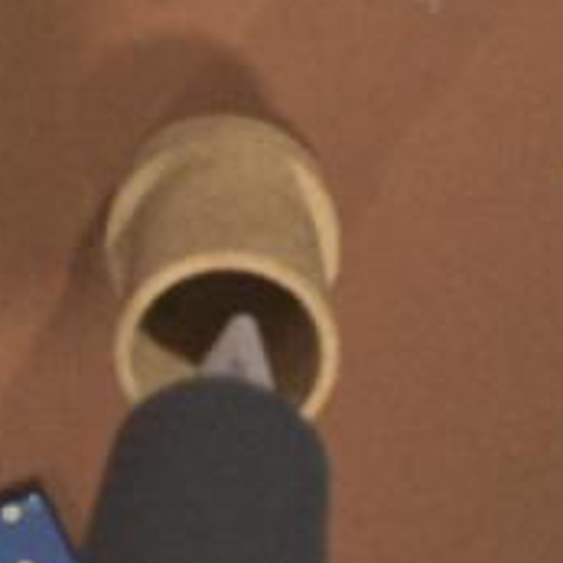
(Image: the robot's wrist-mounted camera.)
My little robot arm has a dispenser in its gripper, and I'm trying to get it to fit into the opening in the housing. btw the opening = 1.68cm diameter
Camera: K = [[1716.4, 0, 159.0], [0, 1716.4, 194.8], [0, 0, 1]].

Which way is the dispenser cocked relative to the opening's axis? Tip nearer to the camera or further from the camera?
Further

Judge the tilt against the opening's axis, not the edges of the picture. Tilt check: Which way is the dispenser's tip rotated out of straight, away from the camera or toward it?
The tip is rotated 2° away from the camera.

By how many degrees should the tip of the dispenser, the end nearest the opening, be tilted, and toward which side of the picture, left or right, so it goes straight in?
5° to the left

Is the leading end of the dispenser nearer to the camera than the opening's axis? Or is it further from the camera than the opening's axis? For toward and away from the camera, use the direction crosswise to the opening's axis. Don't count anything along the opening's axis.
Nearer

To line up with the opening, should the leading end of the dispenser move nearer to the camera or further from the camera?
Further

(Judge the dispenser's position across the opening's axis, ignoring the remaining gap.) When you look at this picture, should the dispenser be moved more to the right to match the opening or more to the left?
left

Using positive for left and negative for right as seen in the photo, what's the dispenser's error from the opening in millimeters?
-1.5 mm
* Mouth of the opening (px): [226, 356]
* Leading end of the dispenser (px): [243, 327]
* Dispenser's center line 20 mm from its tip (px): [223, 442]
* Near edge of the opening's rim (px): [221, 267]
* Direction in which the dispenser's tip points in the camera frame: [0.11, -0.31, 0.94]

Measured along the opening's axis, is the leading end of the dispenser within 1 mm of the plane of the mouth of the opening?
No
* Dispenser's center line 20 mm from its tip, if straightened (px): [250, 452]
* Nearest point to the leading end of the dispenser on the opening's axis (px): [229, 431]
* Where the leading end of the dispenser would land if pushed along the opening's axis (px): [238, 260]
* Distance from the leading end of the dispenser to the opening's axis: 0.91 cm
